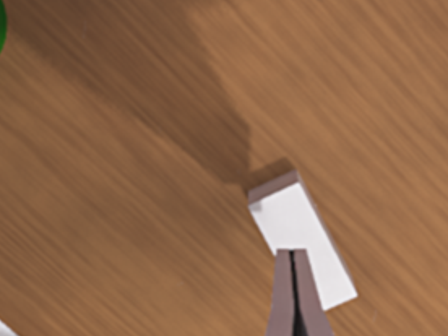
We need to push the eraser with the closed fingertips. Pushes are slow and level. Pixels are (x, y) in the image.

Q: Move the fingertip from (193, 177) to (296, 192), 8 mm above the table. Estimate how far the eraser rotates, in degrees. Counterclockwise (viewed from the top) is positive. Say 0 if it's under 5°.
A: -32

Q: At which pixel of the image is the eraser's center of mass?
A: (302, 242)
